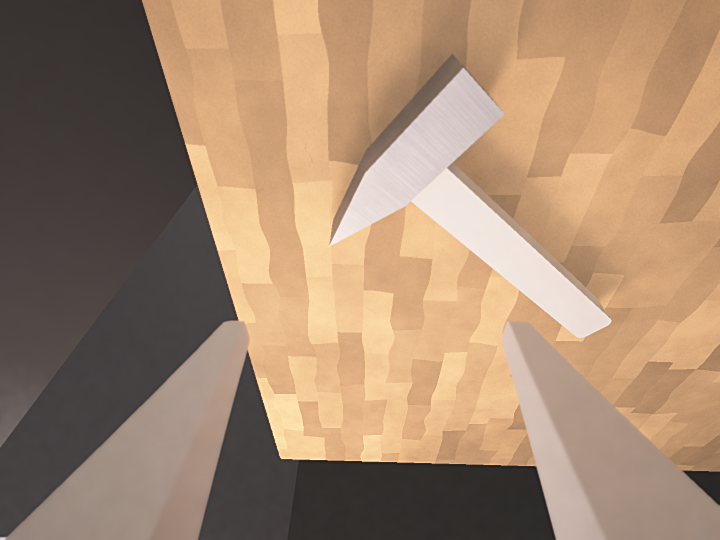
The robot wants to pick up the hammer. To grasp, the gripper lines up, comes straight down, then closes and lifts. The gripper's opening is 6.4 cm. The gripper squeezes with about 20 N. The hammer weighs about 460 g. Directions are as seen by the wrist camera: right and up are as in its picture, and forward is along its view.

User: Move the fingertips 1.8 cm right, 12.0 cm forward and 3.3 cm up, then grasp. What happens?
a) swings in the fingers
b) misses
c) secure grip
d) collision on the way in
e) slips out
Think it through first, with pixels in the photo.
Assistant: Open fingertips: (342, 239) and (454, 238)
Their height above the table: 1.0 cm
Way in: a finger hits the hammer at (464, 243).
Answer: d
